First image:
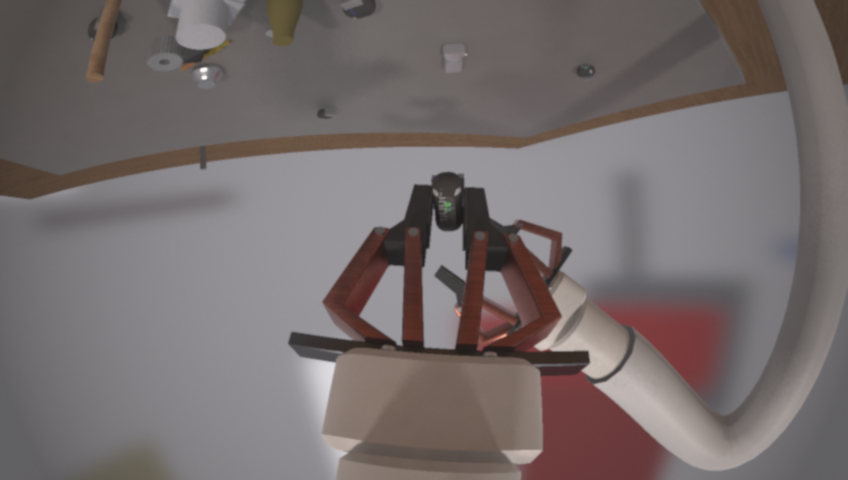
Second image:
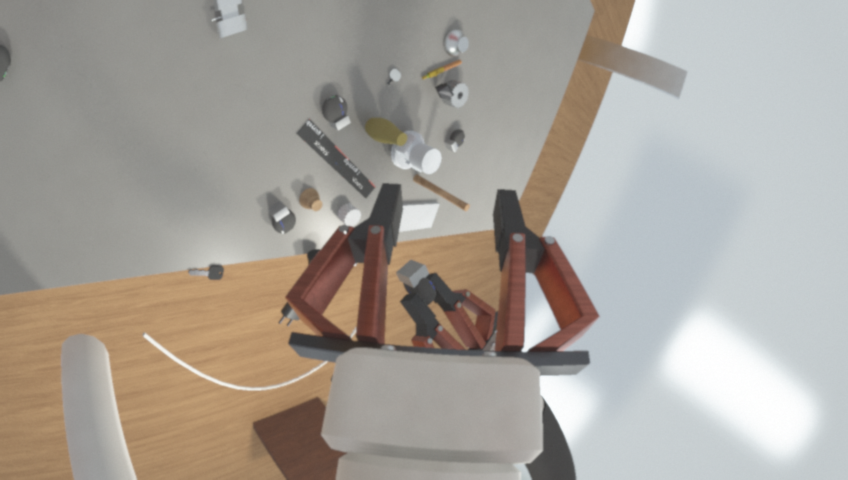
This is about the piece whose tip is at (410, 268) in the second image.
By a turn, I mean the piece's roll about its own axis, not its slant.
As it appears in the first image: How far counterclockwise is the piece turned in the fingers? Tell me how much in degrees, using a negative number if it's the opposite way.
6
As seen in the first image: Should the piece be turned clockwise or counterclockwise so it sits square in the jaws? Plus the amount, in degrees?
Clockwise, 6°
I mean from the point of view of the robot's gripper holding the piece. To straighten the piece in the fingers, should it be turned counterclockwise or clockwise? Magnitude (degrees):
Clockwise, 6°
